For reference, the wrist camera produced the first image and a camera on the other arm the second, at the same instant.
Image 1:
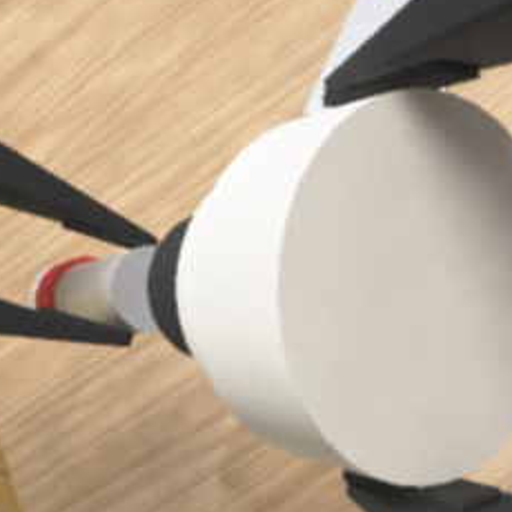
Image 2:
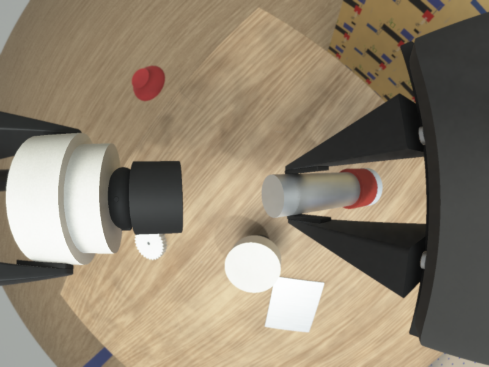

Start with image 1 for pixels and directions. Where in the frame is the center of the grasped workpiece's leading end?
(215, 286)

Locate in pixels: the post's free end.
(152, 288)

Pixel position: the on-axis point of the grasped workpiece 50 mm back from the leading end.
(362, 287)

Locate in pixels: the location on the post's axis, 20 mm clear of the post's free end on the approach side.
(181, 285)

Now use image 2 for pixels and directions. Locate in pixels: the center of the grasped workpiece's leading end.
(179, 196)

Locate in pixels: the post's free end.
(271, 196)

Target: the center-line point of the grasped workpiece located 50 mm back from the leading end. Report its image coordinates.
(74, 198)

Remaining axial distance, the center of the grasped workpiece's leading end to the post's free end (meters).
0.0499 m

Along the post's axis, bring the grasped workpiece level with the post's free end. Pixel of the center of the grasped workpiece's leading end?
(275, 190)

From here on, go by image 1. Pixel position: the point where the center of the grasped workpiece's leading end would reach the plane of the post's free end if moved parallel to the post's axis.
(136, 296)

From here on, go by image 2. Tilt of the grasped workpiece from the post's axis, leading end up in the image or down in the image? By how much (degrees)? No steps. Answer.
Down, 2°

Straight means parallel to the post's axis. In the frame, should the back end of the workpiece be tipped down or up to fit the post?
down

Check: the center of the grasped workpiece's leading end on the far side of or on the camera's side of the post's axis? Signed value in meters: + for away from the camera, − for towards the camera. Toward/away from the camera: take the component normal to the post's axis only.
-0.0040

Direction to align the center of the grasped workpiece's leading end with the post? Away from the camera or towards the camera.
Away

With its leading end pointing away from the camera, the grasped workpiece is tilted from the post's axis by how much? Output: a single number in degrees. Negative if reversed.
-4

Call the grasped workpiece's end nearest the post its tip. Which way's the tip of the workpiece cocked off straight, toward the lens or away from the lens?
Toward

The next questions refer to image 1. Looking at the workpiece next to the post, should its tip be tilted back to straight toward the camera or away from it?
Its tip should be tilted back away from the camera.

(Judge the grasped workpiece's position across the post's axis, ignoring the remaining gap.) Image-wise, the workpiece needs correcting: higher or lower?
Higher

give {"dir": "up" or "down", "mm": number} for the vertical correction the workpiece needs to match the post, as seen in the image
{"dir": "up", "mm": 1.4}
